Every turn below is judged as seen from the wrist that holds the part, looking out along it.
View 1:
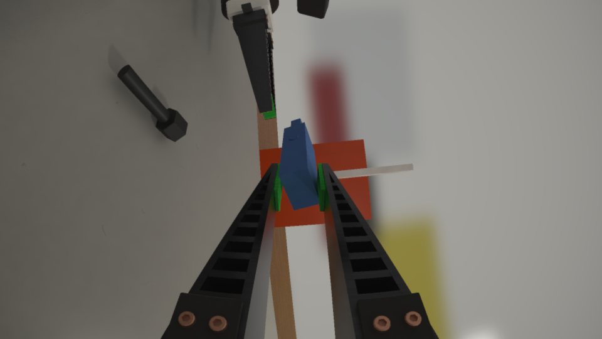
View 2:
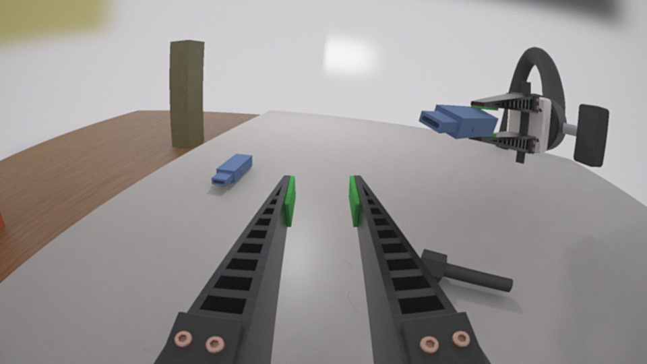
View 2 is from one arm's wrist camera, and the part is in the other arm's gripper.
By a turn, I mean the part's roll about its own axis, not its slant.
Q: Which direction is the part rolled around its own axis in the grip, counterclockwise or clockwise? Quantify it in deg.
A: Counterclockwise, 18°
